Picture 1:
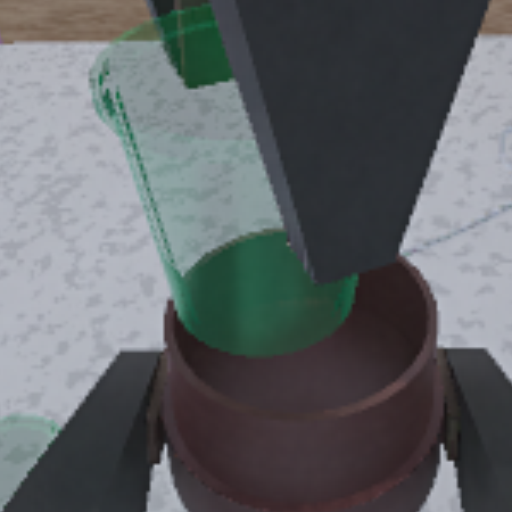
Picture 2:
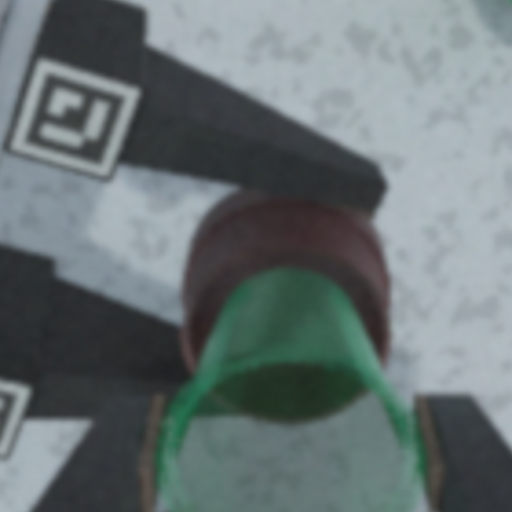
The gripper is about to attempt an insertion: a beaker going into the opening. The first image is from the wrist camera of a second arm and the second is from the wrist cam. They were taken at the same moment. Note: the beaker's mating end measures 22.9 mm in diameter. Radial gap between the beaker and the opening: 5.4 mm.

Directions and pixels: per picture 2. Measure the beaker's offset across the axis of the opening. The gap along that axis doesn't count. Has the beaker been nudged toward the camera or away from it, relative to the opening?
Toward it
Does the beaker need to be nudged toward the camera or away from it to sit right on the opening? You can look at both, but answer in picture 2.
Away from it
